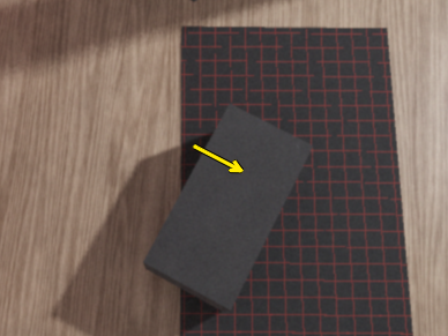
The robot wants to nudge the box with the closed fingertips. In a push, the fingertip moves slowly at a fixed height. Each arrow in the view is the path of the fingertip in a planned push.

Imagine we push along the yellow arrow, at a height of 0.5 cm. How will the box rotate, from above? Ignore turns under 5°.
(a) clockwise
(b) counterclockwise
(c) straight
a
